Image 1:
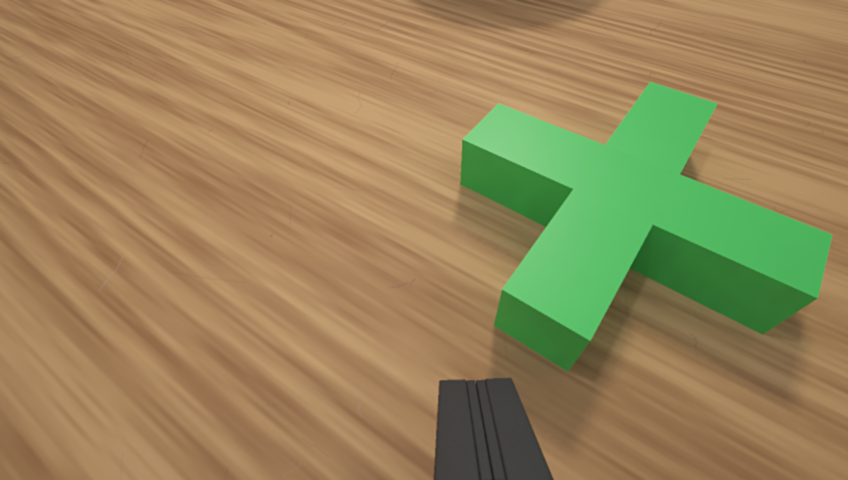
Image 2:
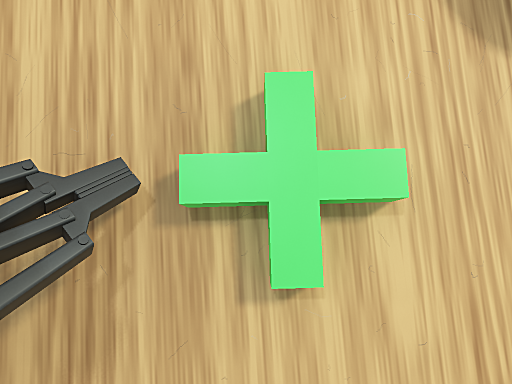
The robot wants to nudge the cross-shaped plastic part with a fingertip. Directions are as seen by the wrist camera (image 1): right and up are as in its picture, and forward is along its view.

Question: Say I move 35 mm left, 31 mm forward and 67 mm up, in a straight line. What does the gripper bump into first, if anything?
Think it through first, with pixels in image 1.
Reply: Path of the gripper's tip: (475, 398) to (361, 165)
Height above the table: 20 mm to 35 mm
Nothing is in the way.
Answer: Nothing
